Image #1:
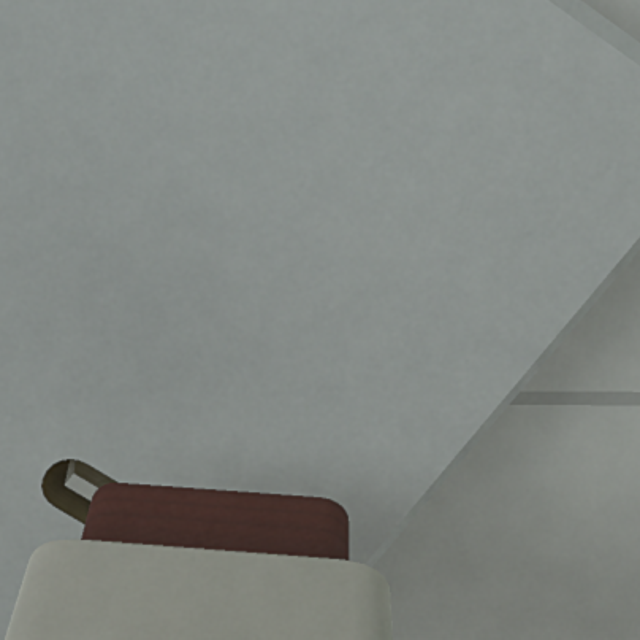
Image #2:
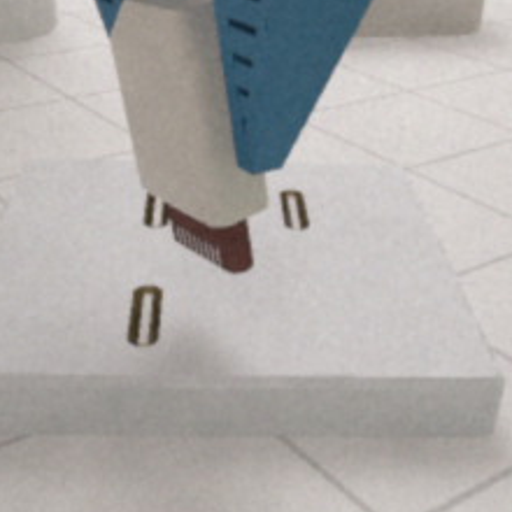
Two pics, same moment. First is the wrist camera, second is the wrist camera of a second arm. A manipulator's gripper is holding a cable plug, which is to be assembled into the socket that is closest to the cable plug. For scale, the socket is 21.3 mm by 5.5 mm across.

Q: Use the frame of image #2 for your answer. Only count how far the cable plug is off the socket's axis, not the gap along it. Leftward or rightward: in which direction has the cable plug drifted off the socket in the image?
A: Rightward

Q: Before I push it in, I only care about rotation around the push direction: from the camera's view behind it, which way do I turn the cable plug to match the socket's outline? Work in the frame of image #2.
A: Clockwise

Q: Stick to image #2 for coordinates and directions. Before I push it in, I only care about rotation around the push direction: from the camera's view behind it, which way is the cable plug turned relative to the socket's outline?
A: Counterclockwise

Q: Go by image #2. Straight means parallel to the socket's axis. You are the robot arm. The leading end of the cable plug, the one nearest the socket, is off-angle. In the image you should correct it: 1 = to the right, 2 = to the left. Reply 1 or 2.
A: 2

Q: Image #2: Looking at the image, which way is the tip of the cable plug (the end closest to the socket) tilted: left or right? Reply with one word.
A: right
